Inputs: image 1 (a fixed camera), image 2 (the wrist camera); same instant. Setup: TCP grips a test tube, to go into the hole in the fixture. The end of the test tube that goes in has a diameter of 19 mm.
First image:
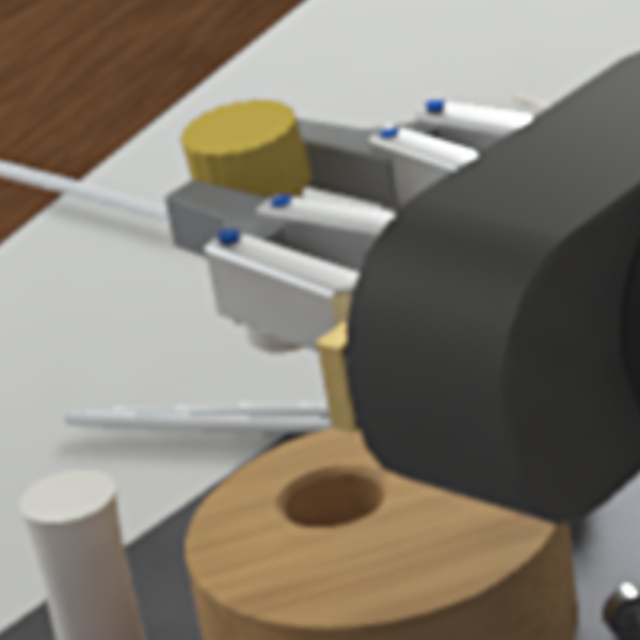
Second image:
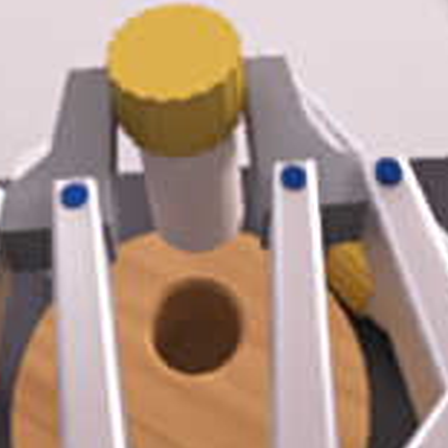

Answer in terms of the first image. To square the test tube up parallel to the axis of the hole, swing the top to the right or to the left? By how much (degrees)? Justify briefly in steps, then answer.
Tip at [291, 331]
30 mm back along its center line: [260, 209]
If it were straight, that would be at [269, 206]
The difference has a component of 9.6 px to the left
At about 4.94 px/mm, that's 9.6 / 4.94 = 1.9 mm
Its top leans asin(1.9 / 30) = 4° that way, so its tip points to the right
So: 4° right
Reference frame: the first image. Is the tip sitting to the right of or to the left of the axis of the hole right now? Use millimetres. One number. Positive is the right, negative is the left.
-2.5
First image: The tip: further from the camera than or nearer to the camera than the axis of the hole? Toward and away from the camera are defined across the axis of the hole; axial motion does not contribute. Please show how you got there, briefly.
The first image: tip at [291, 331], hole at [333, 496]
The second image: tip at [198, 215], hole at [195, 326]
Let g be the gap along the axis, d the offset away from the first image's camera, and s the offset to the right in the first image
s ≈ -2.5 mm
In the first image it looks 36.1 mm out along the axis: 0.85 g + 0.53 d = 36.1
In the second image it looks 1.8 mm across the axis (right is positive): 0.69 d + 0.72 s = 1.8
Solving: g = 39.2 mm, d = 5.2 mm
So: Further
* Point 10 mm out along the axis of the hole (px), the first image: [326, 457]
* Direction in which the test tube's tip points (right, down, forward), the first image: [0.11, 0.86, 0.50]
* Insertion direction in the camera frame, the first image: [0.06, 0.88, 0.47]
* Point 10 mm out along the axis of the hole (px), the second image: [194, 306]
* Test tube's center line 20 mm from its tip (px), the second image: [189, 156]
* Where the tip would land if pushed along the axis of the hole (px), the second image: [202, 303]
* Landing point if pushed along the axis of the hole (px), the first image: [319, 486]
